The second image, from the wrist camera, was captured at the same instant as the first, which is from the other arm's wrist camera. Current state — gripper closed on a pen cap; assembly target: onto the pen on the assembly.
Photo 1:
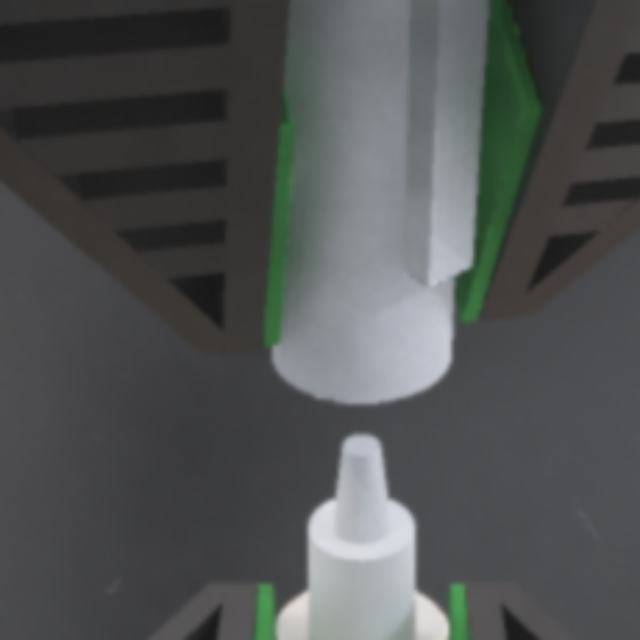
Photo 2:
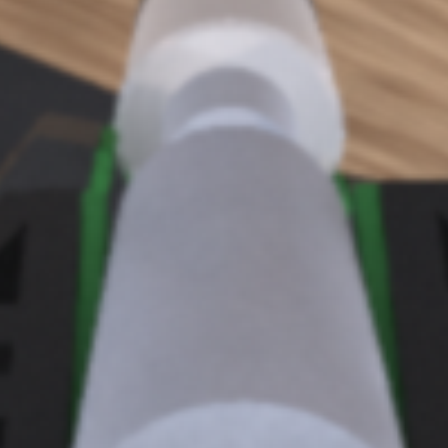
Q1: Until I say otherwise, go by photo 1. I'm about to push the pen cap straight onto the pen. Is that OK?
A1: Yes. It's lined up and straight, so slide it straight on.

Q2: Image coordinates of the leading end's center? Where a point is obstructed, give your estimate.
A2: [361, 356]

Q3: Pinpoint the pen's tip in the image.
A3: [361, 445]

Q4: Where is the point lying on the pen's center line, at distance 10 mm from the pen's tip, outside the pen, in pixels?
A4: [361, 337]

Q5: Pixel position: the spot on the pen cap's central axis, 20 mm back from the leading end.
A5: [361, 94]

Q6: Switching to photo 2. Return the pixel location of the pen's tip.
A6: [231, 203]

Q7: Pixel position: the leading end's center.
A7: [232, 237]

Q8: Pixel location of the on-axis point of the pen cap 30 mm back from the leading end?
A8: [236, 403]

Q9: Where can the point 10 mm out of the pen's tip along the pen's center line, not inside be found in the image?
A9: [232, 244]

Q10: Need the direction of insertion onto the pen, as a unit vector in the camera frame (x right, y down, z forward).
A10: [0.00, -0.27, 0.96]

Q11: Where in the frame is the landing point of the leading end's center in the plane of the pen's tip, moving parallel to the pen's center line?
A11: [231, 203]

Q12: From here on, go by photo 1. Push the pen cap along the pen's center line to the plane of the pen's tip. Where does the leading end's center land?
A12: [361, 445]
